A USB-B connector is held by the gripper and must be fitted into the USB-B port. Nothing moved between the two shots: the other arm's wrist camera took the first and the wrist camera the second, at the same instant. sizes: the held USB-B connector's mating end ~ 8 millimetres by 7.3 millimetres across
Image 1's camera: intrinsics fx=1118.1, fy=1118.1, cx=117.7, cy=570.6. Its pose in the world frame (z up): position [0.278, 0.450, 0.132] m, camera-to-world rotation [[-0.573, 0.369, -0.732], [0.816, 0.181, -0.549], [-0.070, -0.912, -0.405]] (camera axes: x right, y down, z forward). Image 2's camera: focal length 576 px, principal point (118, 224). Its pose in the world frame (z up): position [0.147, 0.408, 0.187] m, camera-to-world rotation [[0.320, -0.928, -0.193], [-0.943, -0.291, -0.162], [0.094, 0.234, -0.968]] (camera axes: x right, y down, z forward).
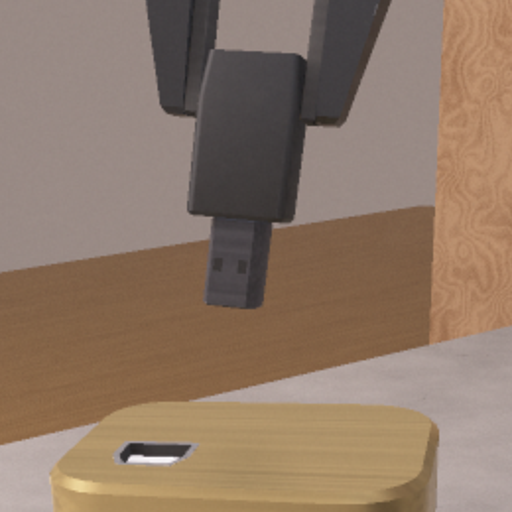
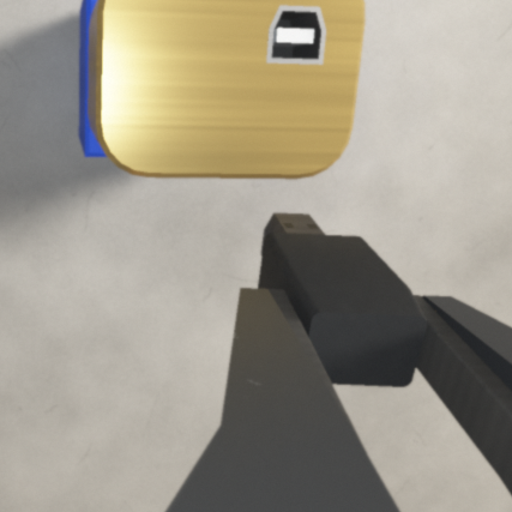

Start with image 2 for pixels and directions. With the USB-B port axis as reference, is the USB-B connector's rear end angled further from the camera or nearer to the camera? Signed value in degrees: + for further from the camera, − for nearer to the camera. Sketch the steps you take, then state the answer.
Leading end at (287, 233)
30 mm back along its center line: (352, 334)
If it were straight, that would be at (389, 301)
The difference has a component of 22.8 px nearer to the camera
At about 8.27 px/mm, that's 22.8 / 8.27 = 2.8 mm
Its rear end leans asin(2.8 / 30) = 5° that way, so its leading end points further from the camera
=> -5
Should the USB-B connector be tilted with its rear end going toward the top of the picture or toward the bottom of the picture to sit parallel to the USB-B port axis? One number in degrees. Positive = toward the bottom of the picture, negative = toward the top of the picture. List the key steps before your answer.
Leading end at (287, 233)
30 mm back along its center line: (352, 334)
If it were straight, that would be at (389, 301)
The difference has a component of 40.7 px toward the bottom of the picture
At about 8.61 px/mm, that's 40.7 / 8.61 = 4.7 mm
Its rear end leans asin(4.7 / 30) = 9° that way, so its leading end points toward the top of the picture
=> -9
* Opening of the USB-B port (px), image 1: (152, 453)
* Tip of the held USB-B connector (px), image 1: (230, 305)
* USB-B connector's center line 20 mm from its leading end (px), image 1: (247, 159)
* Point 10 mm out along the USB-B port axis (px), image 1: (148, 375)
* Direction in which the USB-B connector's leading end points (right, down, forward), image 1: [-0.09, 0.95, 0.31]
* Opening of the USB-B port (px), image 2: (297, 35)
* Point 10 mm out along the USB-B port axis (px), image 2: (323, 29)
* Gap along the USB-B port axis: 12.1 mm
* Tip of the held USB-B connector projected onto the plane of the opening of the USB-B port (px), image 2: (262, 217)
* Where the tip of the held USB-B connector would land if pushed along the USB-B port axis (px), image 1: (233, 387)
